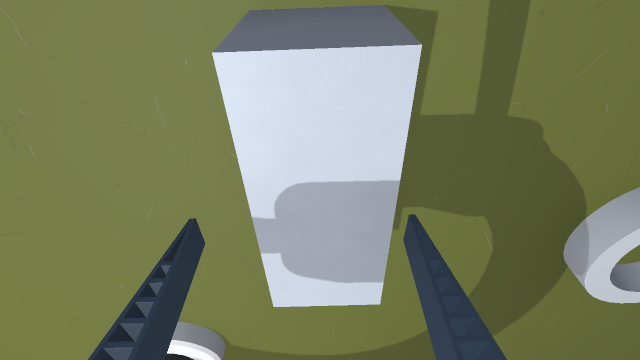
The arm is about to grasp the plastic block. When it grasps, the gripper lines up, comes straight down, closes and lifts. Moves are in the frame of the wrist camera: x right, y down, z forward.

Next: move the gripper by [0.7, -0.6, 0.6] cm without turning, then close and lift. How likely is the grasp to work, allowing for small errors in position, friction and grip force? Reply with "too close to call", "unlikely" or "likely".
likely

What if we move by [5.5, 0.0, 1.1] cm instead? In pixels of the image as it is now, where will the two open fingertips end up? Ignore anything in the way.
[336, 227] and [525, 223]

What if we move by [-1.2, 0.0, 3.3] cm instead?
[201, 220] and [363, 217]
